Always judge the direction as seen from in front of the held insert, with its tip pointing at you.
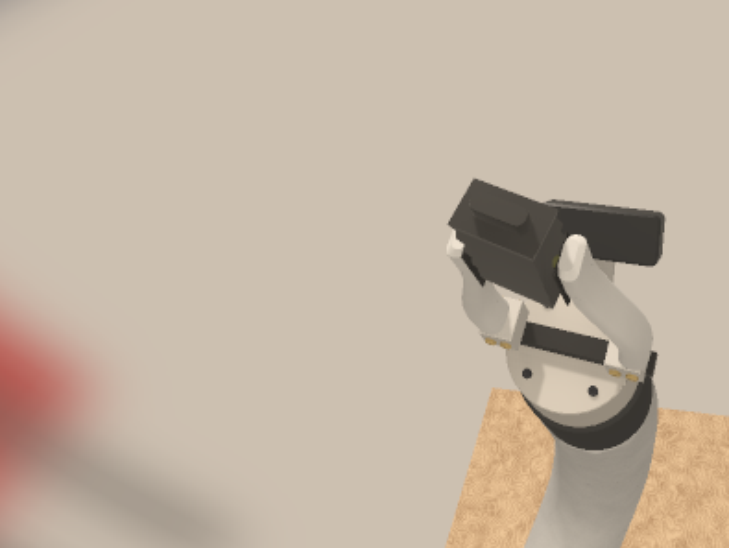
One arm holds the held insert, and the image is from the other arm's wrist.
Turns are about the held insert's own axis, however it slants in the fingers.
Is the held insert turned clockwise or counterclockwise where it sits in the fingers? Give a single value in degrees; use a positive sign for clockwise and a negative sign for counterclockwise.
10
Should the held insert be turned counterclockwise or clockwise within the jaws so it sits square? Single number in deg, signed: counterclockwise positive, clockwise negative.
10
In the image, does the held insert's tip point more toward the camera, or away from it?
toward
